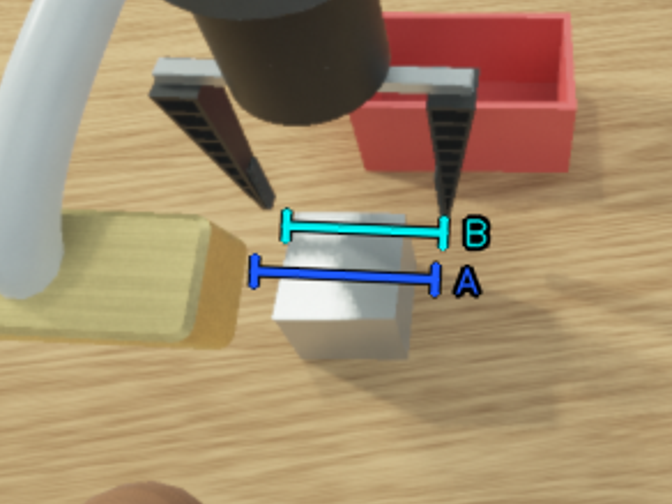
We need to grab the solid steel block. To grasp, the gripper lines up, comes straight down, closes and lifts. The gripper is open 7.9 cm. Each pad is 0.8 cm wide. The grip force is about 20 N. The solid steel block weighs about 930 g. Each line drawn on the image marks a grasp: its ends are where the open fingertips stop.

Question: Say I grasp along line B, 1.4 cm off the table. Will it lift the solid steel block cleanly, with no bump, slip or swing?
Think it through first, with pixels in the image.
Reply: Open fingertips: [286, 226] and [443, 232]
Way in: clear.
Between the pads: nothing. They close 0.6 cm to the side of it.
Answer: No.
